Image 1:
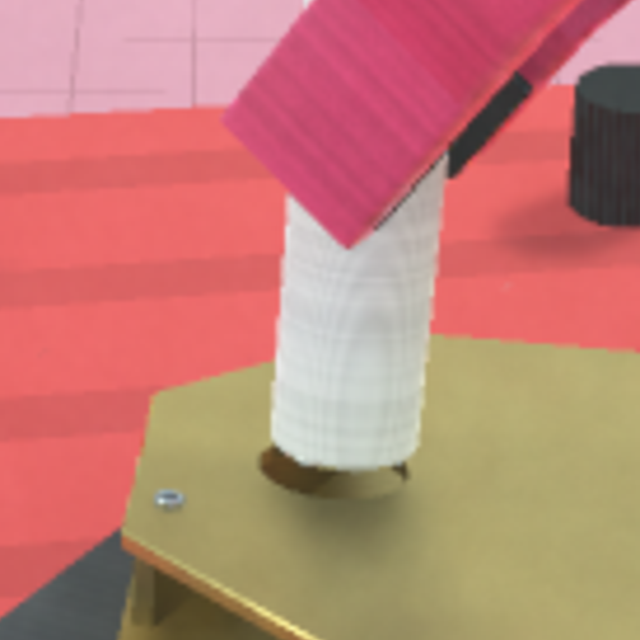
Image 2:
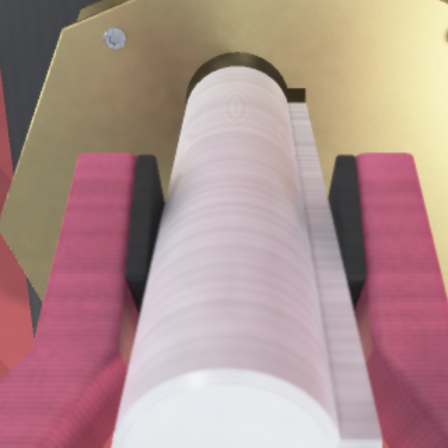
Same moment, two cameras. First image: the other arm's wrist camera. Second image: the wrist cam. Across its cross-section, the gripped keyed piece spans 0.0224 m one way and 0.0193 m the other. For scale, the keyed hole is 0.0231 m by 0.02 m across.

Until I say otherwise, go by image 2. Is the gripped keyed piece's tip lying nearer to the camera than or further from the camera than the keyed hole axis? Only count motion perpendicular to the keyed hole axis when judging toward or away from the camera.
further
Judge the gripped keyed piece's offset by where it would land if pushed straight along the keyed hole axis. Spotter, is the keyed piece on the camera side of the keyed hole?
No
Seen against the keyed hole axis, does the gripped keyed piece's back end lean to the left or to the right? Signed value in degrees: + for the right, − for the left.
0
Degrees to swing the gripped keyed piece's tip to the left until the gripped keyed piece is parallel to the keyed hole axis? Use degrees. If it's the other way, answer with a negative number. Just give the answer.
0
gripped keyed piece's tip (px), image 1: [343, 443]
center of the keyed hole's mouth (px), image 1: [333, 467]
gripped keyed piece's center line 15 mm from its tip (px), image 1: [353, 335]
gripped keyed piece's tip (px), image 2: [237, 114]
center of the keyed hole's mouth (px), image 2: [237, 102]
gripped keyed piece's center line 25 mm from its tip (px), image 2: [235, 170]
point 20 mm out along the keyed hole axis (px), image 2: [236, 142]
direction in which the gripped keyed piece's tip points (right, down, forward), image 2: [0.00, -0.36, 0.93]
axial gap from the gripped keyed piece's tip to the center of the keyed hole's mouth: 4 mm
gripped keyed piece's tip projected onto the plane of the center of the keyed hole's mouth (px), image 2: [237, 107]
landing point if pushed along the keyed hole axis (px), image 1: [341, 469]
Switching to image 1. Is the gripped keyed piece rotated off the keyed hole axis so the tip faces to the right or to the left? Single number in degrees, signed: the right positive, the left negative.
0
